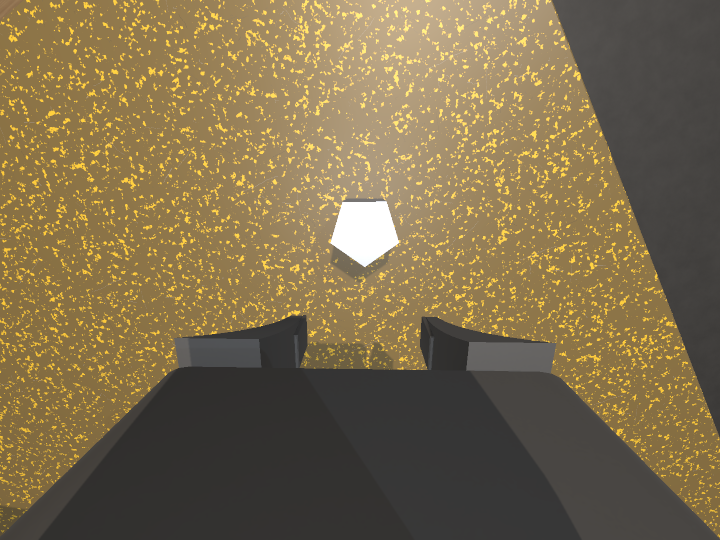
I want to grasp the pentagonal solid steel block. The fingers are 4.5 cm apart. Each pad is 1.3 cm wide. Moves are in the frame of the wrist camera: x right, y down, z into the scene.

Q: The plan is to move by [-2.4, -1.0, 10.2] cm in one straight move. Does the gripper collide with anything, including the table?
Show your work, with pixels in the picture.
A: Path of the gripper's tip: [363, 330] to [328, 290]
Height above the table: 13.7 cm to 3.7 cm
Nothing is in the way.
Answer: No

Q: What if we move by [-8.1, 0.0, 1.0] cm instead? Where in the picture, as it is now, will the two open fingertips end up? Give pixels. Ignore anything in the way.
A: [122, 325] and [226, 326]

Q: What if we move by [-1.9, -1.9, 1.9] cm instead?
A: [273, 281] and [371, 282]

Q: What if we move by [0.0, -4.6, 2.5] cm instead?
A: [316, 223] and [410, 224]

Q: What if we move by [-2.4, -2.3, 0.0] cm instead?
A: [246, 273] and [359, 274]

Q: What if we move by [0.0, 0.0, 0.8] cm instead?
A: [310, 326] and [416, 327]

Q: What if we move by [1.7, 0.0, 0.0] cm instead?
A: [350, 330] and [464, 331]

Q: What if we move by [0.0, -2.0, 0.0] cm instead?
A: [307, 280] and [420, 282]

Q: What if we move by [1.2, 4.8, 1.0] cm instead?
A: [338, 437] and [443, 439]
